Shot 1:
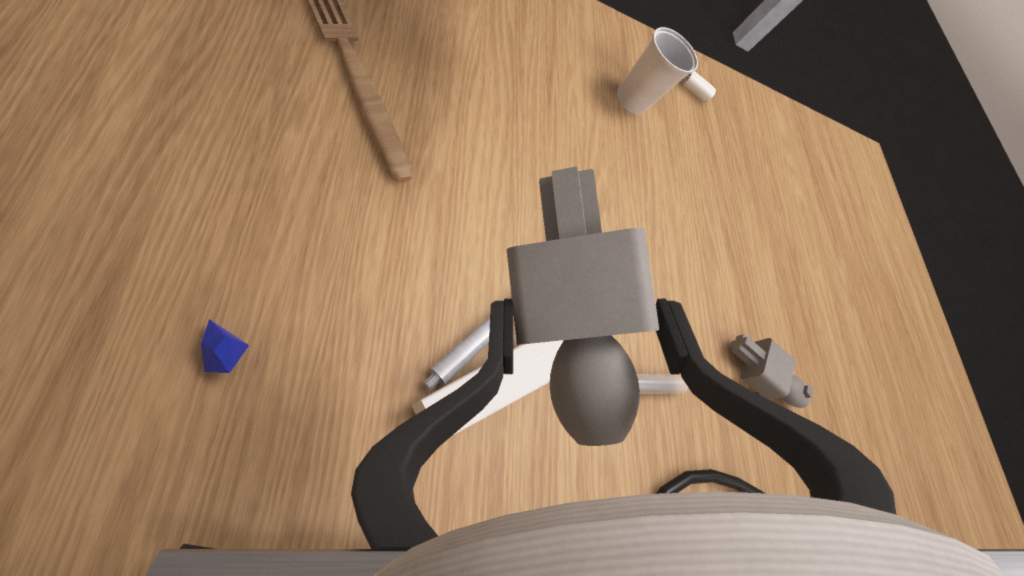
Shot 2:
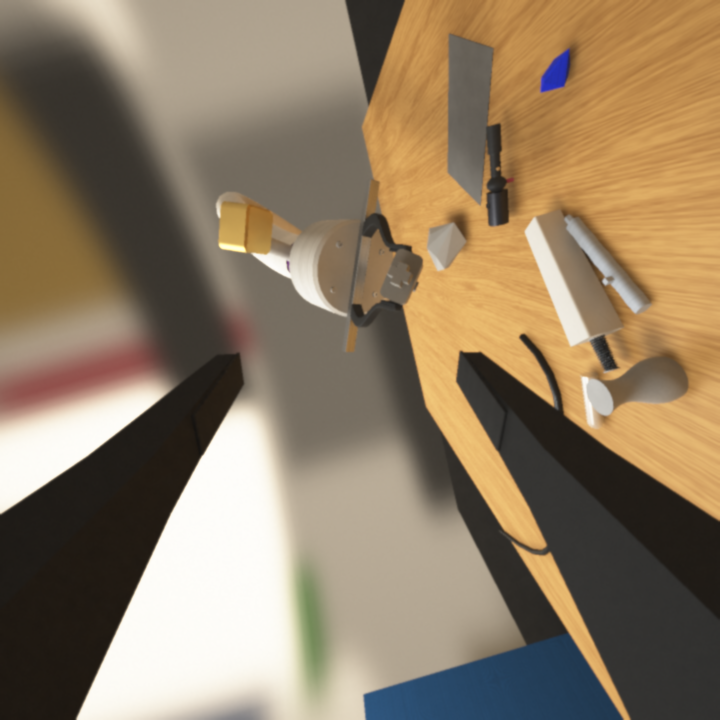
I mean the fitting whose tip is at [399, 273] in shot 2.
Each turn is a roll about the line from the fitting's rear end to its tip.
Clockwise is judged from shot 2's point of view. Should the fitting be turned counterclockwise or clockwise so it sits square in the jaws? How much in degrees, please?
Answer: 13° counterclockwise
